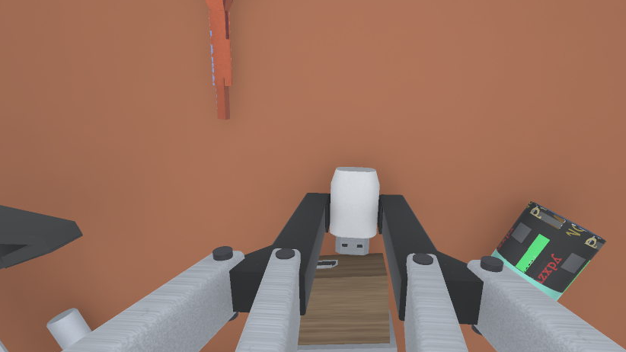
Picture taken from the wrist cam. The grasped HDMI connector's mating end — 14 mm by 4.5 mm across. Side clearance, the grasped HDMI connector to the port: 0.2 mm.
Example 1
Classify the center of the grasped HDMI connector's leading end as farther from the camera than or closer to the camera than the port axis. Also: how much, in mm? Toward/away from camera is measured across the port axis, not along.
Farther, 2.2 mm
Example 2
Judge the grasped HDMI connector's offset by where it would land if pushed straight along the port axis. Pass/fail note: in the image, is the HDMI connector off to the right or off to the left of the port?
Off to the right
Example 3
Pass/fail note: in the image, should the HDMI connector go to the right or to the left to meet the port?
To the left
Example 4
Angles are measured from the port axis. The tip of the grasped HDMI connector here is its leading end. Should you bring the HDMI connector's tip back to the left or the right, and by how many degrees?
The right, 6°
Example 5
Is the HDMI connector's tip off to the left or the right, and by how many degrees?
The left, 6°
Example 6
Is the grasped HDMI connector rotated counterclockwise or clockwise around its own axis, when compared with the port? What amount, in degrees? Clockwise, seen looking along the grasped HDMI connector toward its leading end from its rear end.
Clockwise, 1°
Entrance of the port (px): (318, 264)
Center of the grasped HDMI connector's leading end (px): (351, 252)
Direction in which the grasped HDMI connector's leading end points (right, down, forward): [-0.03, 0.97, 0.26]
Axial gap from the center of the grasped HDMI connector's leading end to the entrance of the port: 3.0 mm
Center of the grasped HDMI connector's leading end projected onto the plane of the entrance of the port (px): (352, 258)
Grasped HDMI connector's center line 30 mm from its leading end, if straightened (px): (347, 184)
